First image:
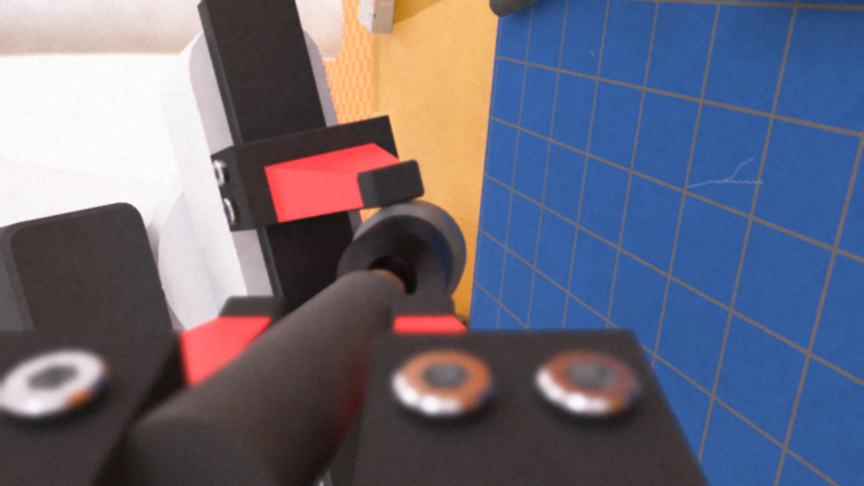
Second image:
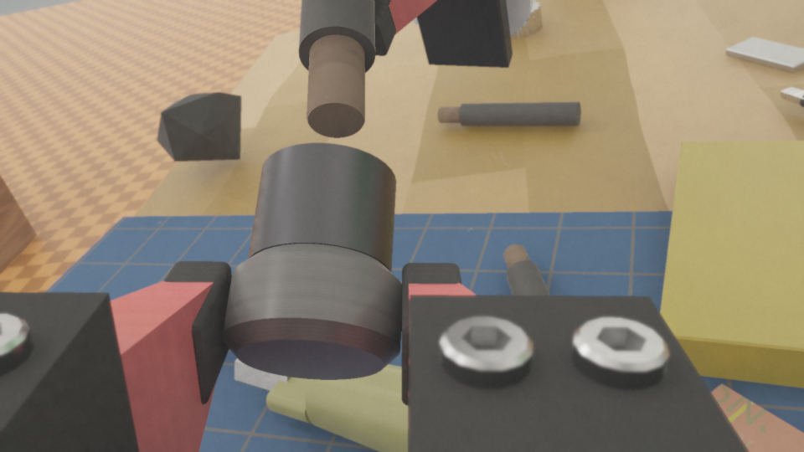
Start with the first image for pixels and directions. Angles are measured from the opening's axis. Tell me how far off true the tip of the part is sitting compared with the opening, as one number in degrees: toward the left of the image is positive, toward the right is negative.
3°

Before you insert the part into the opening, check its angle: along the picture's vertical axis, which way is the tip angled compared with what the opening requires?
Down

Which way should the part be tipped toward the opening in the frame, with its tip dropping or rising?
rising
